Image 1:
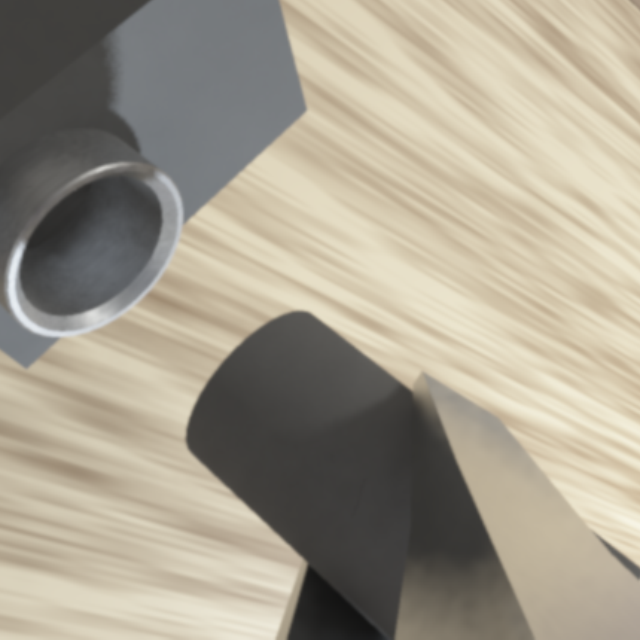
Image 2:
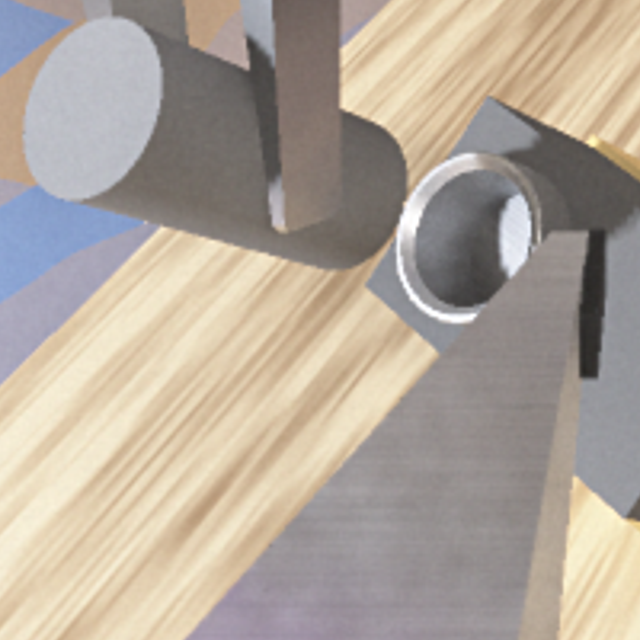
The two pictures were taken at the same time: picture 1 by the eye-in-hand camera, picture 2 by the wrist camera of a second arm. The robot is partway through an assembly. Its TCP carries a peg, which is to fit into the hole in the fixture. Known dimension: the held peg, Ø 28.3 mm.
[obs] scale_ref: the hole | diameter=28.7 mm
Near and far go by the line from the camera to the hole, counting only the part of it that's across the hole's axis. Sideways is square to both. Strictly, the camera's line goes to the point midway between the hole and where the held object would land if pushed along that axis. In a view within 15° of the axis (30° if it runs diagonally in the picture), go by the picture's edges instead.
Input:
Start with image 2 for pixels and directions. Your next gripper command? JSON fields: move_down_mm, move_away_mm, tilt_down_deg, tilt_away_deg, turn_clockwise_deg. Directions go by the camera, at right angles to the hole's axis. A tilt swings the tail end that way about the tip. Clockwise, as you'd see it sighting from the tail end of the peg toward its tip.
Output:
{"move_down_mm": 0.0, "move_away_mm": 0.0, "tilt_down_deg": 0, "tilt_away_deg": 0, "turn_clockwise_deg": 0}
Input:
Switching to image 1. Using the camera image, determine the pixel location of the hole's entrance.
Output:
[103, 254]
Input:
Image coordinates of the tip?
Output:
[257, 385]
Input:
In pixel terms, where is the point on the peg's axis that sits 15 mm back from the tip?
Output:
[327, 445]
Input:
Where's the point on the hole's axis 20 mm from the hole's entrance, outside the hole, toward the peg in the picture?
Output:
[179, 318]
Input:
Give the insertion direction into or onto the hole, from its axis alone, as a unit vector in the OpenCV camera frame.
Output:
[-0.75, -0.55, 0.35]
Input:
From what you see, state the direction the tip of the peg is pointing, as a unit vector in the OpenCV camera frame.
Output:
[-0.75, -0.55, 0.35]
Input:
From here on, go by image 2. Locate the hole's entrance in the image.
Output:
[465, 235]
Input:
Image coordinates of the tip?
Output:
[344, 194]
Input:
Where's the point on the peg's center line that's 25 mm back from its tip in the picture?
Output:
[249, 161]
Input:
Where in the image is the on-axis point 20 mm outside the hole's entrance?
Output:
[406, 215]
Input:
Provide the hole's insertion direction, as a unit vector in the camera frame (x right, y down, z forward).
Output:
[0.46, 0.24, 0.86]
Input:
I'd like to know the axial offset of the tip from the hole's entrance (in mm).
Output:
39
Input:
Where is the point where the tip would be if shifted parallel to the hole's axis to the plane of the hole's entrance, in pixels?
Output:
[465, 235]
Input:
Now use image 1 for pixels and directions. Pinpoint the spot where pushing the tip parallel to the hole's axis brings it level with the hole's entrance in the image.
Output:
[103, 254]
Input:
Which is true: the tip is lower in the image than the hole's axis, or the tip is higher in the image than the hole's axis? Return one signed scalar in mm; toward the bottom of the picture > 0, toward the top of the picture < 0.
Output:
0
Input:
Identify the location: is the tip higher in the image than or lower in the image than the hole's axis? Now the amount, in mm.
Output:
0 mm
